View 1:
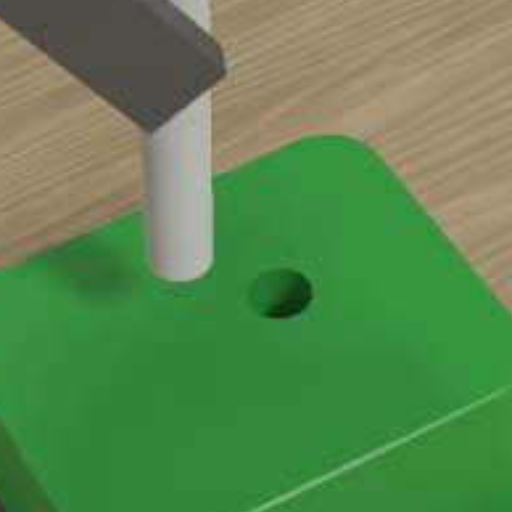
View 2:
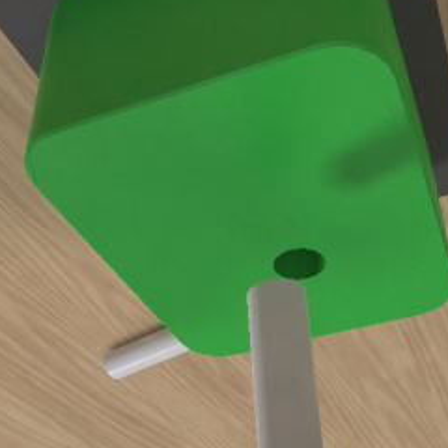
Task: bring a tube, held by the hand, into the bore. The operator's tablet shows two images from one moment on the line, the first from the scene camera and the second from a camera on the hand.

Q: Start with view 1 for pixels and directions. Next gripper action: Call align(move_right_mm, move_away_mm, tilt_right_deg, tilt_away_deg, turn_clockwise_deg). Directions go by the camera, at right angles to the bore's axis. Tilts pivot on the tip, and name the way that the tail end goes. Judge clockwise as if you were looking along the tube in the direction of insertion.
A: align(12.8, 5.6, -5, -2, 0)
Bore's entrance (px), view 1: (280, 293)
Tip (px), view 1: (179, 257)
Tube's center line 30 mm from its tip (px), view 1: (172, 64)
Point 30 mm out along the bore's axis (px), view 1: (265, 125)
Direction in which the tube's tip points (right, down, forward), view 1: [-0.05, 0.54, 0.84]
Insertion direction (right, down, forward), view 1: [0.02, 0.50, 0.87]
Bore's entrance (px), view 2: (299, 264)
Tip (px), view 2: (276, 293)
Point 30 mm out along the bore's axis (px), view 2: (312, 425)
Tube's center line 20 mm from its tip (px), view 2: (288, 423)
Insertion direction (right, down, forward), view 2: [-0.04, -0.82, 0.57]
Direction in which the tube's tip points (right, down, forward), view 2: [-0.07, -0.86, 0.50]
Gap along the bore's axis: 14.8 mm
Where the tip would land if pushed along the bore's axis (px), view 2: (272, 216)
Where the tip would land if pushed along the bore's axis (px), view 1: (190, 334)
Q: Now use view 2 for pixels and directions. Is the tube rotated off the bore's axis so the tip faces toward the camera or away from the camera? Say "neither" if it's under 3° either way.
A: Toward
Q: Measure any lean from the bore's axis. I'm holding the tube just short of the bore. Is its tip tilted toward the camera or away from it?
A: Toward the camera.
